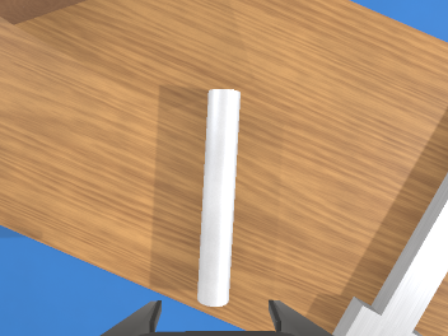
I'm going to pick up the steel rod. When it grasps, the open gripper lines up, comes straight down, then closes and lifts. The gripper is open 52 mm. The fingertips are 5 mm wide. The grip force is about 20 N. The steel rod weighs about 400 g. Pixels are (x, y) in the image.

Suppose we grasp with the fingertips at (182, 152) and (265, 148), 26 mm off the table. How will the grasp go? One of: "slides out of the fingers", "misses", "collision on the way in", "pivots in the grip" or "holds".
misses
